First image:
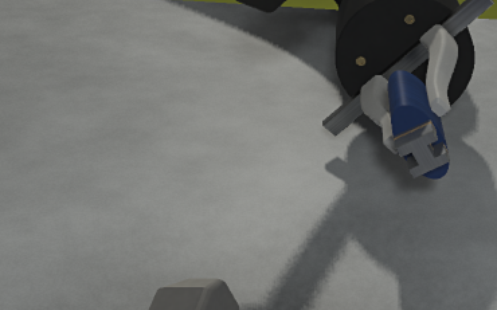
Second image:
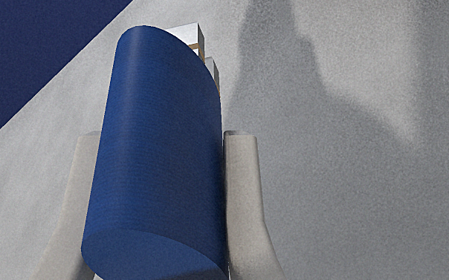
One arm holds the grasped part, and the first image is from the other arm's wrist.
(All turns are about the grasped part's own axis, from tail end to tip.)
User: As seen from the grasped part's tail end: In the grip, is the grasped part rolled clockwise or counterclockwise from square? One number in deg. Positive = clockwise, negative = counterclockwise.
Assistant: -16

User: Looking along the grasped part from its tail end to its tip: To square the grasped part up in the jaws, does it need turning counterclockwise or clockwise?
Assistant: Clockwise

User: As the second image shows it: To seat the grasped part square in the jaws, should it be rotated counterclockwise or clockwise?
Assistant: Clockwise
